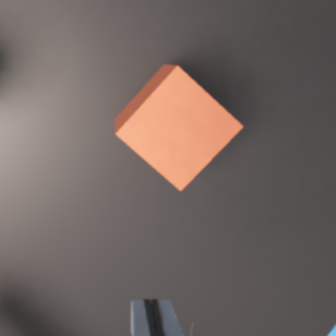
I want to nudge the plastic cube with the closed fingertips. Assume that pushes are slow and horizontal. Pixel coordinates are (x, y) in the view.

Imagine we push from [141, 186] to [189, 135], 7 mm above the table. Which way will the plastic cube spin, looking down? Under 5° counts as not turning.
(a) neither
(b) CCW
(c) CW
b
